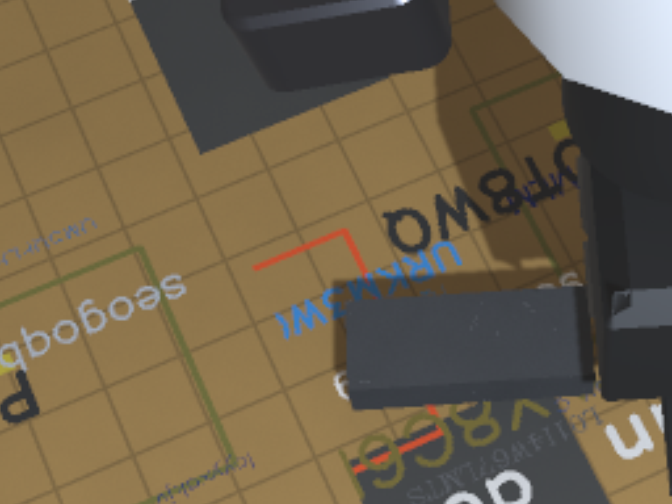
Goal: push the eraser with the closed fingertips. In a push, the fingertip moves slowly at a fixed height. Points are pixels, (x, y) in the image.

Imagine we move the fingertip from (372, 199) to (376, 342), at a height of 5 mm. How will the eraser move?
It slides, and turns counterclockwise by about 25° (seen from above).
